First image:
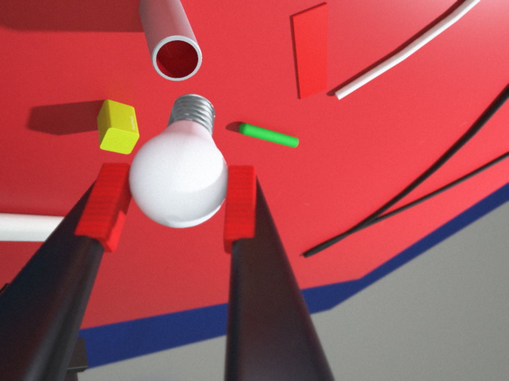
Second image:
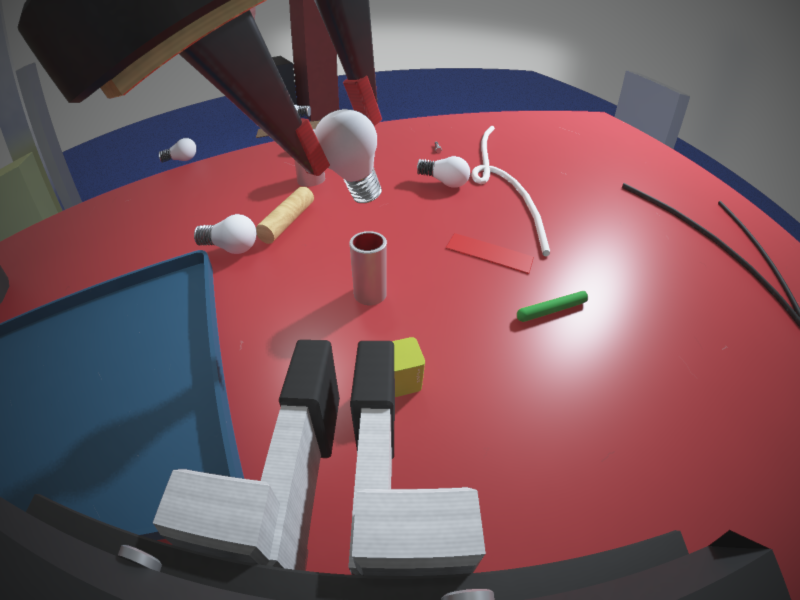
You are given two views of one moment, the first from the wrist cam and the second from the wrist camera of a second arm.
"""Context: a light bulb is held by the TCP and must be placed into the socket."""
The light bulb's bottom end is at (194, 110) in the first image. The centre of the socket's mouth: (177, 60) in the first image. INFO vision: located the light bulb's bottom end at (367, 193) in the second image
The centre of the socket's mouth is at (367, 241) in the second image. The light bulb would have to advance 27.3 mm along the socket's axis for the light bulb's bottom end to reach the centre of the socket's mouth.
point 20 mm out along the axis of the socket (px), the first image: (189, 94)
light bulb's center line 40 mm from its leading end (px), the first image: (174, 209)
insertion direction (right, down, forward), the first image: [-0.32, -0.79, 0.52]
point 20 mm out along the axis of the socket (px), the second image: (366, 206)
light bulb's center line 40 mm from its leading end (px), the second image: (336, 120)
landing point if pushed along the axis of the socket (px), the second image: (369, 242)
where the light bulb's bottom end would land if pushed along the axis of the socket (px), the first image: (177, 62)
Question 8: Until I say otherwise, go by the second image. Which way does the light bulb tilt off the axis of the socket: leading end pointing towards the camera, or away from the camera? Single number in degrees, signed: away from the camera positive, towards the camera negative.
11
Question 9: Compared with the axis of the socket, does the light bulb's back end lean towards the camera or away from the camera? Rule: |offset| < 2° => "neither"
towards
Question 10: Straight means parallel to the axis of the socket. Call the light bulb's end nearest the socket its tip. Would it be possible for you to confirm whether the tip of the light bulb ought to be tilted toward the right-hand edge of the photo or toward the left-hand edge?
It ought to be tilted toward the left-hand edge.
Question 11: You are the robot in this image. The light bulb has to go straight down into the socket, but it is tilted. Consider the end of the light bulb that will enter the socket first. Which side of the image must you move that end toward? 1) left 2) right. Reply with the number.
1
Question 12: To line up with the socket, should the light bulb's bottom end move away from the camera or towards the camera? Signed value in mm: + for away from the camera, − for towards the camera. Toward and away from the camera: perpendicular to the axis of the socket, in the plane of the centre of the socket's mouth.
0.5
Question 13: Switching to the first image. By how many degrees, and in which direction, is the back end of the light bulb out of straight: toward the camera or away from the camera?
8°, toward the camera
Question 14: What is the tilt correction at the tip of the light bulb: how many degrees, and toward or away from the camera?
8° toward the camera
